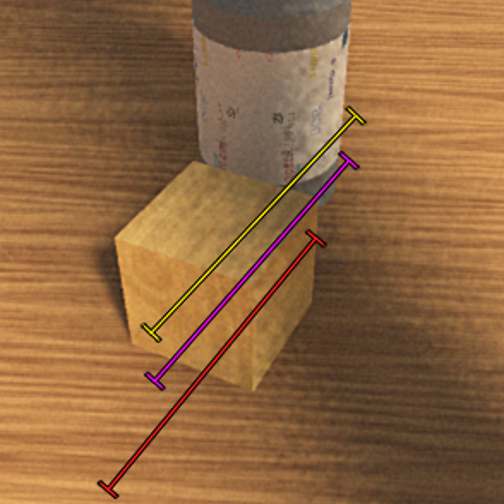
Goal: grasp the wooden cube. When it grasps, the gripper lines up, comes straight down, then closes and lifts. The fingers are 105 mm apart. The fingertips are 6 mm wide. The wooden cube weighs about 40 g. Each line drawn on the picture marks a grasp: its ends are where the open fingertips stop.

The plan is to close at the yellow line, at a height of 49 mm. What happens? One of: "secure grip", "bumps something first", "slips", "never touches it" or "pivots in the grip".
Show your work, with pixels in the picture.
Open fingertips: (151, 332) and (355, 115)
Way in: clear.
Between the pads: nothing. They close 8 mm short of it.
Answer: never touches it
